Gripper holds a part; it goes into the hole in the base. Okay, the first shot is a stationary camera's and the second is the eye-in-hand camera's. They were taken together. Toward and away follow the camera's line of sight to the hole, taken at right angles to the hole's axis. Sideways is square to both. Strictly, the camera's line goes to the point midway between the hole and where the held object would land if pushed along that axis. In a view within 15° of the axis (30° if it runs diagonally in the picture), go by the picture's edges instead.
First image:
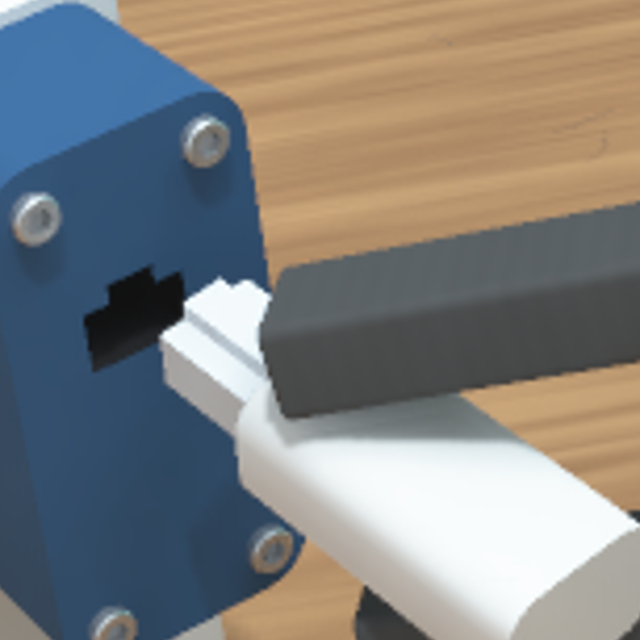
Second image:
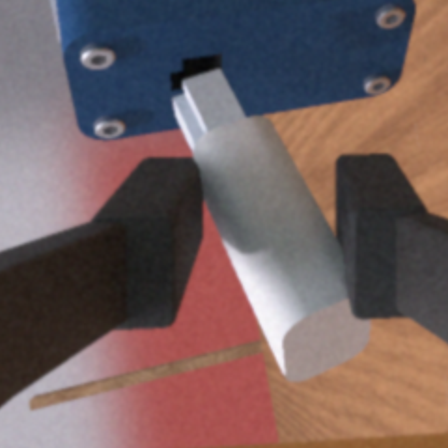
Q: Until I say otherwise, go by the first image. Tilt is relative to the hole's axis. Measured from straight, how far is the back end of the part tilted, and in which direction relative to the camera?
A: 11°, away from the camera
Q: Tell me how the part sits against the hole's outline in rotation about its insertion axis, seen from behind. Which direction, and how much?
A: Counterclockwise, 3 degrees
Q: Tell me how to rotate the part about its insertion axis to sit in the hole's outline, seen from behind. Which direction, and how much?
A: Clockwise, 3 degrees
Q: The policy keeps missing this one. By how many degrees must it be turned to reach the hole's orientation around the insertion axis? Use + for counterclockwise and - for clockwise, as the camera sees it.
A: -3°
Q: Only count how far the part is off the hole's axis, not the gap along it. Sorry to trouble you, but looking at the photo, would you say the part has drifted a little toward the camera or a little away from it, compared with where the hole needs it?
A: away
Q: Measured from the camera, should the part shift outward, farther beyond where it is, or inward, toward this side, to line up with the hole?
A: Inward
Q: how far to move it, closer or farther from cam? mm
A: closer, 1.4 mm
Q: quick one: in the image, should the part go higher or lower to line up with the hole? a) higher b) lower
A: b
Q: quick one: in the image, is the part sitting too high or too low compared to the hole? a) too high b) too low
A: a
